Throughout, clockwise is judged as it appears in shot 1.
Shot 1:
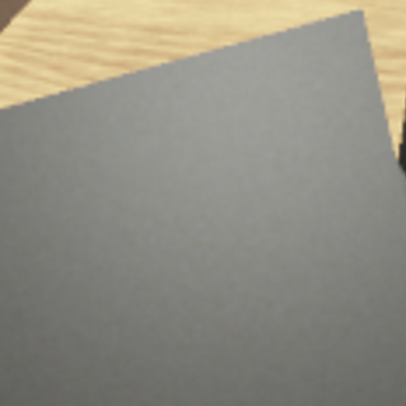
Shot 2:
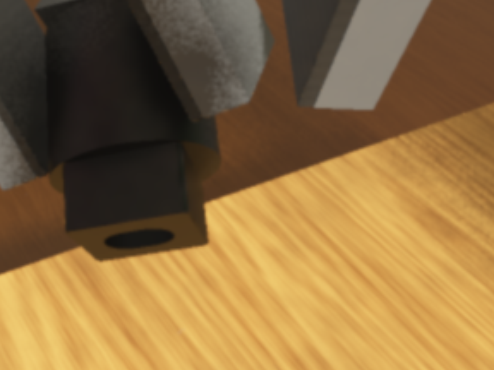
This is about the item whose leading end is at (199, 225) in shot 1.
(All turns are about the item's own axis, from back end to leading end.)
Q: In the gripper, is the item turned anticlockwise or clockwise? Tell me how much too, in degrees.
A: 17 degrees anticlockwise
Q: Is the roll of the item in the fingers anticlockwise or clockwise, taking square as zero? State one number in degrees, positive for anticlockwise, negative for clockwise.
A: 17
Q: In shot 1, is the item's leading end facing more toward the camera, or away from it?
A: away
